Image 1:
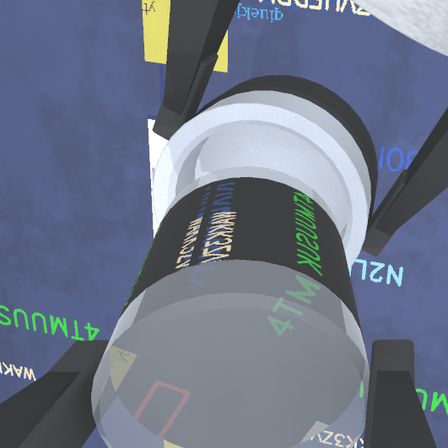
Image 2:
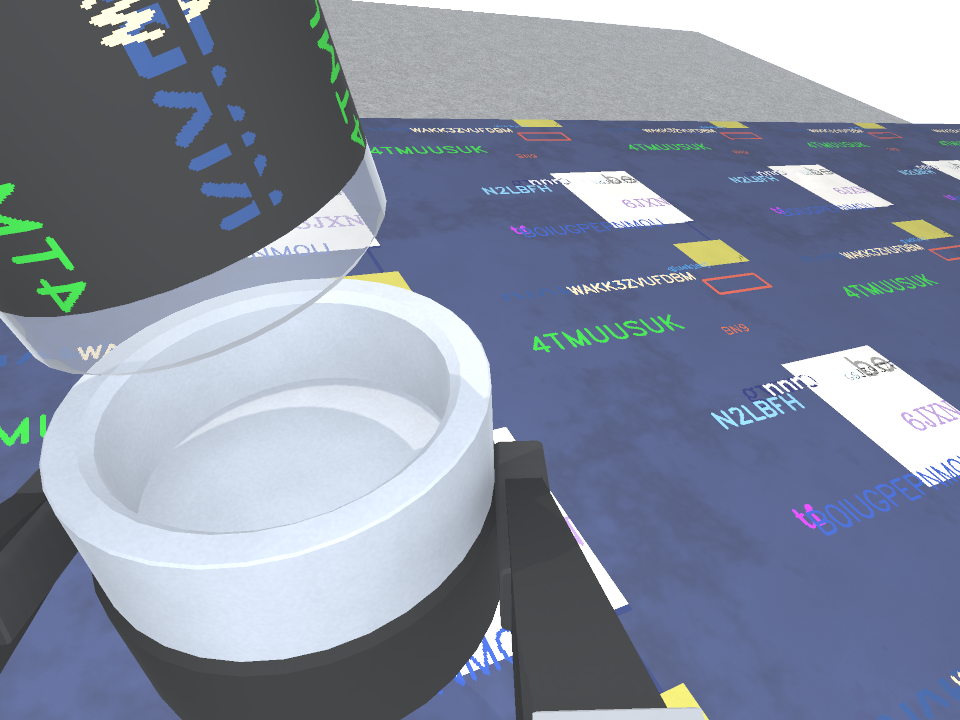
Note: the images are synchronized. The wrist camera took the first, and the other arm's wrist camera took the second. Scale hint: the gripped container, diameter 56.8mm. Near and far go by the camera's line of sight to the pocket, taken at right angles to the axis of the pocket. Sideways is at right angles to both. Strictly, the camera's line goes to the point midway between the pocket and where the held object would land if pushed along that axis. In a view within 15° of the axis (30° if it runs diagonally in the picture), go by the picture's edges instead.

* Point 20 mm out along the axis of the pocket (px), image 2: (249, 289)
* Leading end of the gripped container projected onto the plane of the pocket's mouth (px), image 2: (255, 385)
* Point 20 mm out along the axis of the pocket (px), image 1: (247, 235)

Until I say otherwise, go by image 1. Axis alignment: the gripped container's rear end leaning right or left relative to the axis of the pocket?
Right

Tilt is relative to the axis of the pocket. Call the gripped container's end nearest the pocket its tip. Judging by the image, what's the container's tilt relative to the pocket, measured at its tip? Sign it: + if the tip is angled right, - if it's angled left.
-10°
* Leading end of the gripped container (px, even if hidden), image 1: (253, 249)
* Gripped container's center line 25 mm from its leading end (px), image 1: (250, 288)
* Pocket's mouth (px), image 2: (277, 385)
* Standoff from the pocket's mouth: 25.4 mm
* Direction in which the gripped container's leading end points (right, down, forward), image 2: [0.22, 0.74, 0.64]
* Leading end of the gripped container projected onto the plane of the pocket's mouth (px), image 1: (270, 219)

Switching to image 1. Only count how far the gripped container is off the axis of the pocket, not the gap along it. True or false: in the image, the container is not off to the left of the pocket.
True

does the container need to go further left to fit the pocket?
yes
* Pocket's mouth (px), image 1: (260, 212)
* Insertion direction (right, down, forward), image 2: [0.04, 0.80, 0.60]
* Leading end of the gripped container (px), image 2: (216, 259)
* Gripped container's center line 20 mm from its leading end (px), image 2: (148, 139)

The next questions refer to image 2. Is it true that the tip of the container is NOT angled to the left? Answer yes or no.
yes
